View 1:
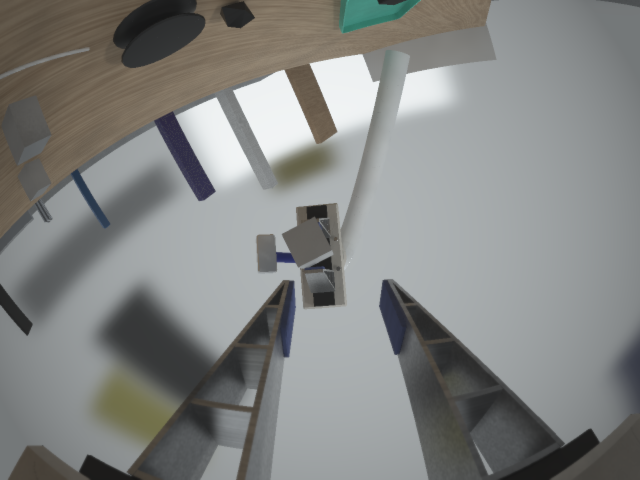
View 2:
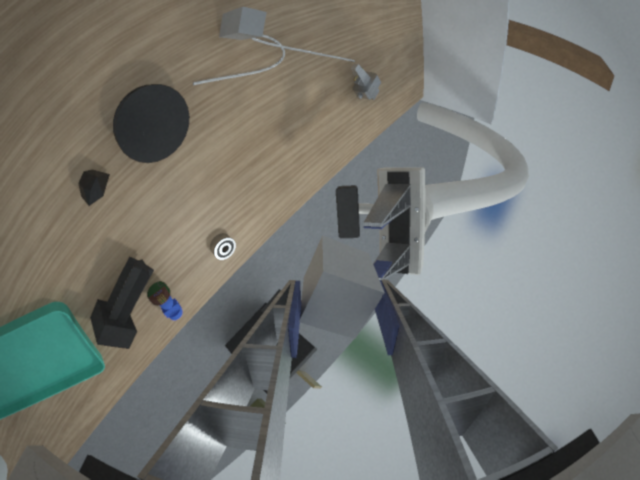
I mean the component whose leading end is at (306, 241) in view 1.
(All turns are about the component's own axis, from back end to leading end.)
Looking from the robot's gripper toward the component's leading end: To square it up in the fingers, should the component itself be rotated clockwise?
No
